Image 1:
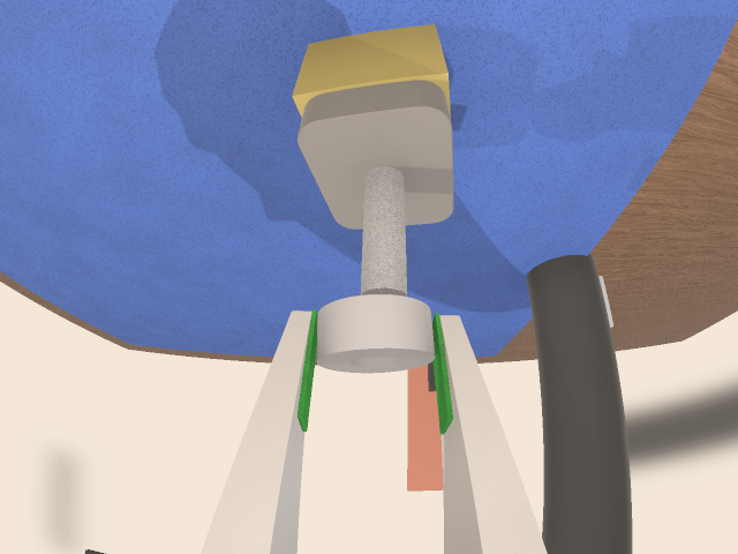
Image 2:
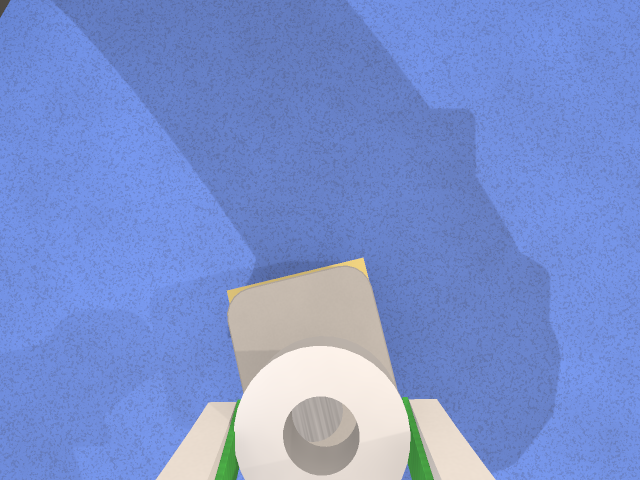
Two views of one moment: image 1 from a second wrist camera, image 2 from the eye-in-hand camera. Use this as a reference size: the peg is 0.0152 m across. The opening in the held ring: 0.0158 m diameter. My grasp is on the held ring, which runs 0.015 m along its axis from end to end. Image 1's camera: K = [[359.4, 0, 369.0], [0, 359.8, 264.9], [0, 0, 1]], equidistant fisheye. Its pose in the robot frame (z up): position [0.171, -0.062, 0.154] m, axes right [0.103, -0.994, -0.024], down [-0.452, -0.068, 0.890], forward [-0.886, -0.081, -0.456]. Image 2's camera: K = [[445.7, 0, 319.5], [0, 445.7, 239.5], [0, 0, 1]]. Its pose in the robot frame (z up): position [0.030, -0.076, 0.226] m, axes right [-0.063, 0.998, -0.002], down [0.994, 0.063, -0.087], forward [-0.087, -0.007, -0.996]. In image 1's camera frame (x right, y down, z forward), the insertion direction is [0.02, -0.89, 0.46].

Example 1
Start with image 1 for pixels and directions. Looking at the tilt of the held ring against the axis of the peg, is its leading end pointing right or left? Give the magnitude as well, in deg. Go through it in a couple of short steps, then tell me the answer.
Leading end at (374, 315)
10 mm back along its center line: (375, 345)
If it were straight, that would be at (373, 345)
The difference has a component of 1.8 px right
At about 3.21 px/mm, that's 1.8 / 3.21 = 0.6 mm
Its tail end leans asin(0.6 / 10) = 3° that way, so its leading end points left
Answer: left, 3°
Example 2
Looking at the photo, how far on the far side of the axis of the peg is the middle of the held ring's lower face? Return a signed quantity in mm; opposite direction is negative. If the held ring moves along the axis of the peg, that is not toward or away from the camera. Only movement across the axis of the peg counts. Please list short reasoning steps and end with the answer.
Image 1: leading end at (374, 315), peg at (383, 297)
Image 2: leading end at (324, 412), peg at (312, 410)
Let g be the gap along the axis, d the offset away from image 1's camera, and s the offset to the right in image 1
s ≈ -3.0 mm
In image 1 it looks 5.9 mm out along the axis: 0.93 g + 0.38 d + 0.01 s = 5.9
In image 2 it looks 0.3 mm out along the axis: 0.28 g - 0.95 d + 0.12 s = 0.3
Solving: g = 5.9 mm, d = 1.1 mm
Answer: +1.1
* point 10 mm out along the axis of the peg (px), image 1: (383, 326)
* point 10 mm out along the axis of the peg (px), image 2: (311, 423)
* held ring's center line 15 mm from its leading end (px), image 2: (321, 434)
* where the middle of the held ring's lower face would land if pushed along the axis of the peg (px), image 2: (324, 405)
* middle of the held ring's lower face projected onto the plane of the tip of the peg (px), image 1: (374, 298)
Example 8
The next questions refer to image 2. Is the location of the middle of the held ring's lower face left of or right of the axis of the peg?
right
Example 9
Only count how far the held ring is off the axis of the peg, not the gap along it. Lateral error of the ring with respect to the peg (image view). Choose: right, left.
Right
